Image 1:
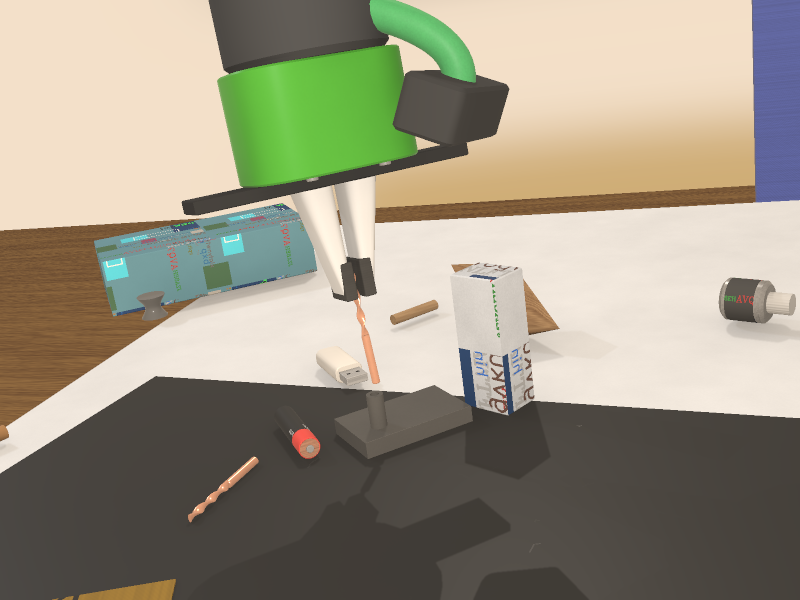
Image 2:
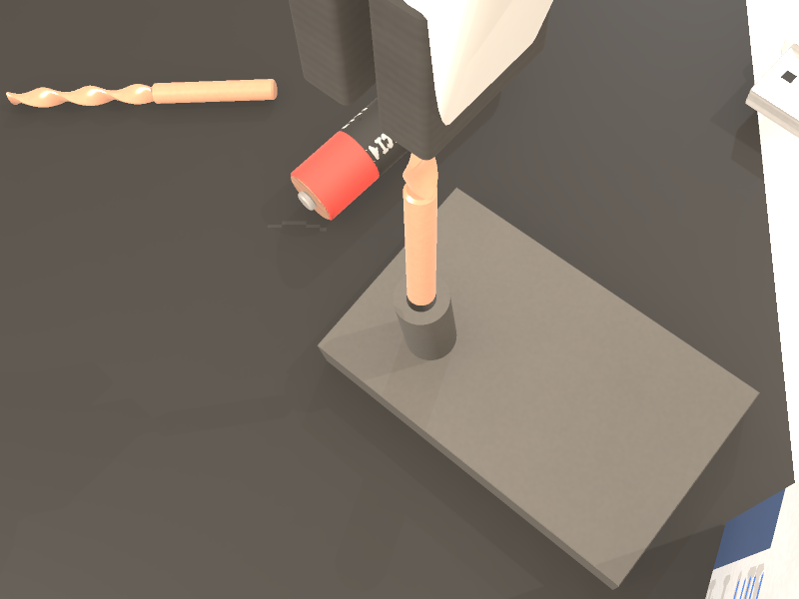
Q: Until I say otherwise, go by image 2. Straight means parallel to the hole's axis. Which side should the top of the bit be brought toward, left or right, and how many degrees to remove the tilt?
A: Left, 6°

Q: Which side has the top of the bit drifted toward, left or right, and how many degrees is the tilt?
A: Right, 6°

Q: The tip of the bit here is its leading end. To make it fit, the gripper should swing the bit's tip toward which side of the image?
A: Right

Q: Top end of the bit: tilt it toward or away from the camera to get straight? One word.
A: toward

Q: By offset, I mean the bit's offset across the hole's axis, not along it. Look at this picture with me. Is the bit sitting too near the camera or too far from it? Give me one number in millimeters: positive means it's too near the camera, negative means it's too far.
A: +1.7 mm
